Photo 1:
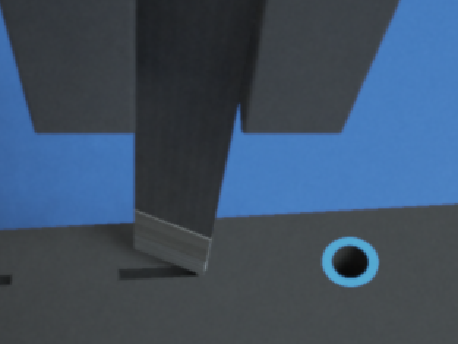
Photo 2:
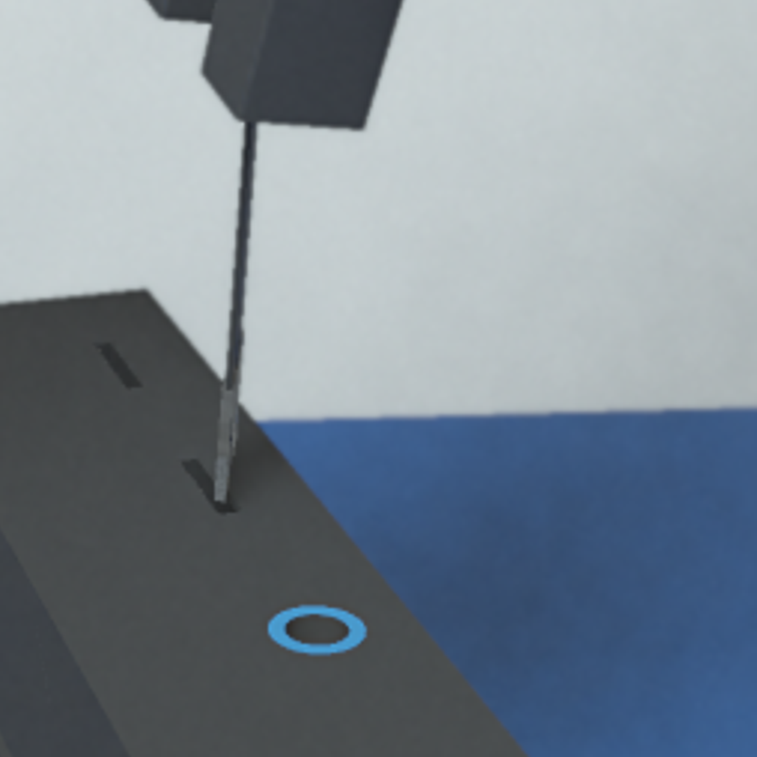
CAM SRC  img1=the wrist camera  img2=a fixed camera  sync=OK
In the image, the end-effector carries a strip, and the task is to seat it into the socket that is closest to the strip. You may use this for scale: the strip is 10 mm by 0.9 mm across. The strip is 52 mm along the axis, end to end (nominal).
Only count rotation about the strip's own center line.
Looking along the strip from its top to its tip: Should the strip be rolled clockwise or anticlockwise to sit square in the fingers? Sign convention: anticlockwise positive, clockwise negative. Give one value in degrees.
23

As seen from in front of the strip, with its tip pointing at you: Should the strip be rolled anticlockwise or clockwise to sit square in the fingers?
clockwise

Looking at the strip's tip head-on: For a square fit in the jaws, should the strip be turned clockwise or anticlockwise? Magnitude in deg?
23° clockwise
